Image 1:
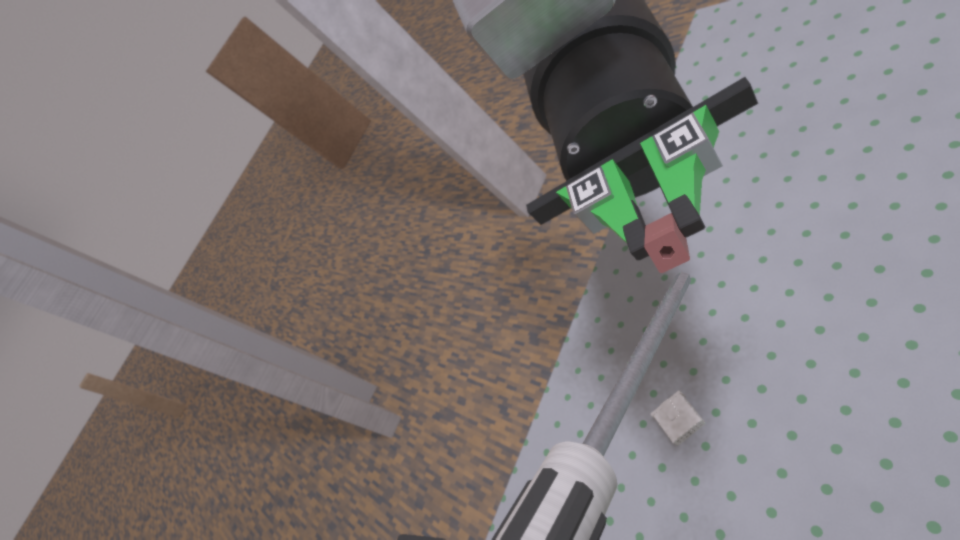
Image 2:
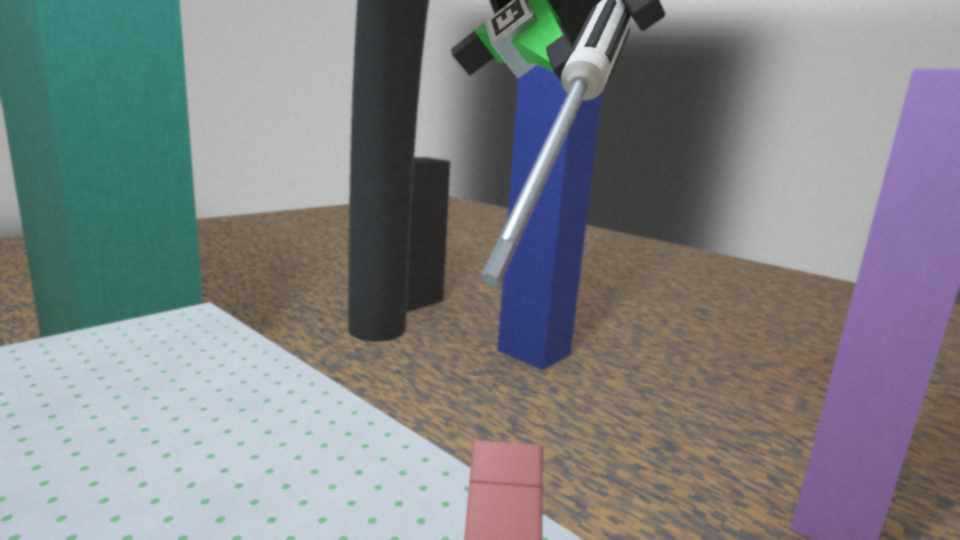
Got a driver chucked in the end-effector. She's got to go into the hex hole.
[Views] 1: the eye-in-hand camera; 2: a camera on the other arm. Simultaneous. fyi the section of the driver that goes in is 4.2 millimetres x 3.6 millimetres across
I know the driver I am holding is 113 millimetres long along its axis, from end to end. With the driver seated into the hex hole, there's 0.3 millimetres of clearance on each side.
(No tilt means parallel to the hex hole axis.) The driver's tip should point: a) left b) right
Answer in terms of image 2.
b

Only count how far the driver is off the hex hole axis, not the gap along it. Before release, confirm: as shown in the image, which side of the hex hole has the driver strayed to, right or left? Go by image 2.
Left

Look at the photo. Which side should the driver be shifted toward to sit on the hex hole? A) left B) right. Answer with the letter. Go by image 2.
B

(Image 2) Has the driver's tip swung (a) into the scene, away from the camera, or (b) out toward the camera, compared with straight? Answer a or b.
a

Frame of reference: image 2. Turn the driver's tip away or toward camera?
toward

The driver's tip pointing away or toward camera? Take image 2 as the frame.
away

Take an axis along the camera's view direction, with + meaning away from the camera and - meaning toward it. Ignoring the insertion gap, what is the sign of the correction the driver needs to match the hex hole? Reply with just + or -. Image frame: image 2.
+

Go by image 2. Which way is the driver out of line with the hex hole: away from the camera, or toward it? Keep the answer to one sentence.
It is out of line toward the camera.
